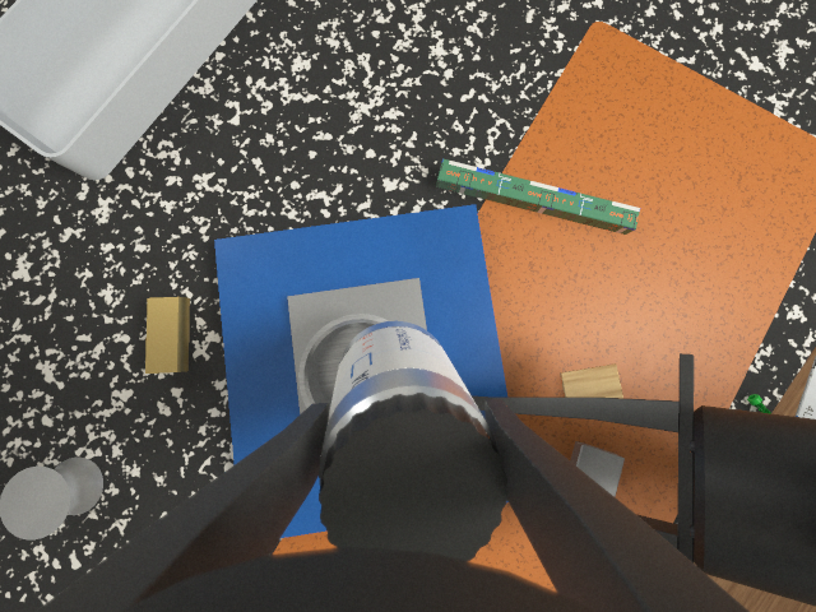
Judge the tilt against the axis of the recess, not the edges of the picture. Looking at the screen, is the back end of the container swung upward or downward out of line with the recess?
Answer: downward
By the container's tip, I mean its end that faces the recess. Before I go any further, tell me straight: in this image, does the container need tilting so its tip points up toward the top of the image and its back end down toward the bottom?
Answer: No
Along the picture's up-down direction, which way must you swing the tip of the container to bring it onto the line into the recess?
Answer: Downward
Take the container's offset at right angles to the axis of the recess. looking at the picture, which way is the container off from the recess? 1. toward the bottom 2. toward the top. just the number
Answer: 2
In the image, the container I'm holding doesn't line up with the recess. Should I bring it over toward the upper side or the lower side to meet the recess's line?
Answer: lower
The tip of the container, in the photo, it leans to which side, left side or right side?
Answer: left
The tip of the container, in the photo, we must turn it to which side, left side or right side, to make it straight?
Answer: right
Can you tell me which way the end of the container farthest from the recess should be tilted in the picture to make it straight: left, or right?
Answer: Left
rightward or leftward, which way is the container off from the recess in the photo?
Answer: rightward
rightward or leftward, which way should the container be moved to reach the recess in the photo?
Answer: leftward
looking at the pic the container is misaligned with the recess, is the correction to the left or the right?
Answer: to the left
